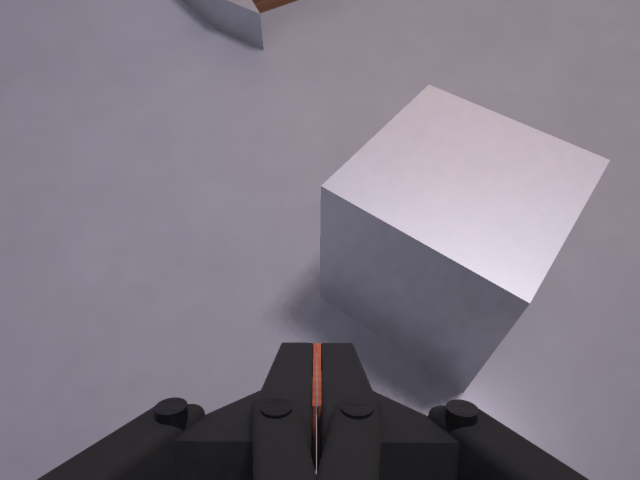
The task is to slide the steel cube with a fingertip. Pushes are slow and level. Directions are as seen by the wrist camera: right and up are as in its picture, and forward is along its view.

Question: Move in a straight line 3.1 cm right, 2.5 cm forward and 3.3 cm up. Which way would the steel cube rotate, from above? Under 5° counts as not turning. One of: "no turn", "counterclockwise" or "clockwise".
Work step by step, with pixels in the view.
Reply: The push goes from [316, 391] to [432, 237].
In the view, it goes mostly up.
The center of mass is at [445, 237]. Projected to the push's height, it's at [456, 207].
The push's line passes through the center of mass.
Pushing up, through the center of mass, slides it with almost no turn.
Answer: no turn

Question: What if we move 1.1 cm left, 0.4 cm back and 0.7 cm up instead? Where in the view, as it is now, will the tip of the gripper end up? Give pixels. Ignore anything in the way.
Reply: [260, 364]

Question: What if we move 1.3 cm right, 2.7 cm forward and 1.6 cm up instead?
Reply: [364, 299]

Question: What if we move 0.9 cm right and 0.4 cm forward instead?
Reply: [356, 385]

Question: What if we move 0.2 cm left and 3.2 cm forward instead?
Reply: [308, 354]
